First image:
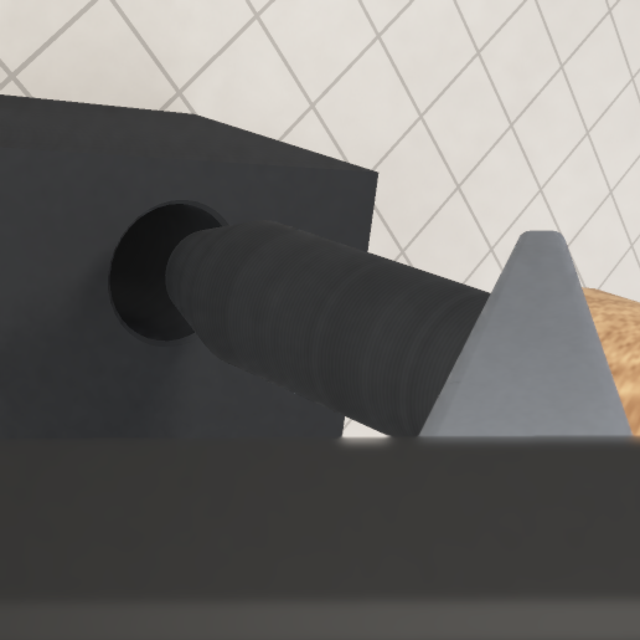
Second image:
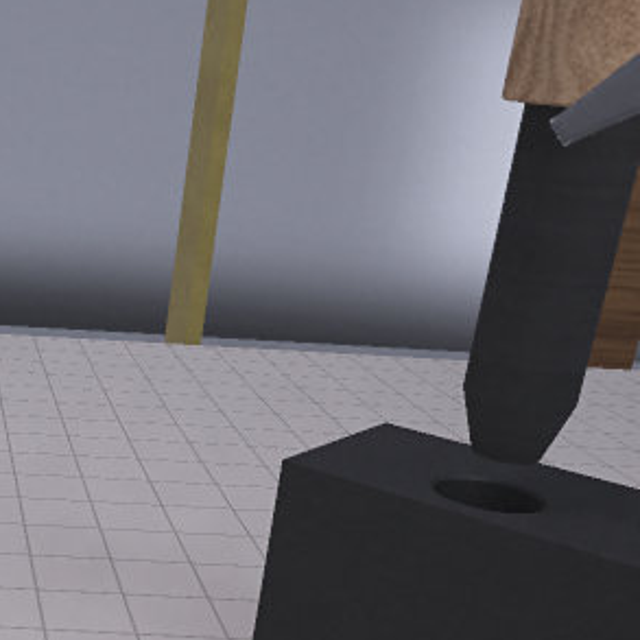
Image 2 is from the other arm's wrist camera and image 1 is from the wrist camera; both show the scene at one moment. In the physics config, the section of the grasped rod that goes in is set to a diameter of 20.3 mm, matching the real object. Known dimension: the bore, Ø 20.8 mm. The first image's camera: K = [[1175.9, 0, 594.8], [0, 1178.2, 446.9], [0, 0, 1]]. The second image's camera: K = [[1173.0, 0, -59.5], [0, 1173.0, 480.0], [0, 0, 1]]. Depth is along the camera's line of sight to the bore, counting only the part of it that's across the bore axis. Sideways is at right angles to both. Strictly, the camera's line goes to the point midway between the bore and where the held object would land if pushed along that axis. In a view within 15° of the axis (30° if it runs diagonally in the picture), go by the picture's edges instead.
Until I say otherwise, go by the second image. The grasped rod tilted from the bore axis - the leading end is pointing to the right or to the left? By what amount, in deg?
Left, 0.1°
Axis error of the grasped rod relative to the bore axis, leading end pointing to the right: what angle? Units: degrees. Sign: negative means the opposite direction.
-0.1
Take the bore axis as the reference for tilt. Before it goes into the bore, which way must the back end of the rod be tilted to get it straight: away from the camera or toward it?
The back end must be tilted 1.8° away from the camera.
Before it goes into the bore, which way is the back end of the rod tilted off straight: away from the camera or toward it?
The back end is tilted 1.8° toward the camera.
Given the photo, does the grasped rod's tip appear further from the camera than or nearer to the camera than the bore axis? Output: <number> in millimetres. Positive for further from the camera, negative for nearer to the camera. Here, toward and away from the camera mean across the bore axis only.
-3.4
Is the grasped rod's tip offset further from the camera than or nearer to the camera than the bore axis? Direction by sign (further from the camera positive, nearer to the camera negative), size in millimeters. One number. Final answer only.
-3.4
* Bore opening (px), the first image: (177, 274)
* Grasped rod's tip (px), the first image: (204, 273)
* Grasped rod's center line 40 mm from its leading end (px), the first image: (398, 349)
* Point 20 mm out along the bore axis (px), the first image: (262, 312)
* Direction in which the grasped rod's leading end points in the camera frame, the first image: [-0.78, -0.31, 0.55]
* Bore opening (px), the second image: (487, 493)
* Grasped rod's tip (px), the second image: (505, 453)
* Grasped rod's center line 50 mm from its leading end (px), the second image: (566, 195)
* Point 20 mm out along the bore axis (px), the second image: (509, 398)
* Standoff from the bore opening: 9.7 mm
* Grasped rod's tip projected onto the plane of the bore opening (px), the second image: (494, 499)
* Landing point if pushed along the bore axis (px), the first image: (164, 256)
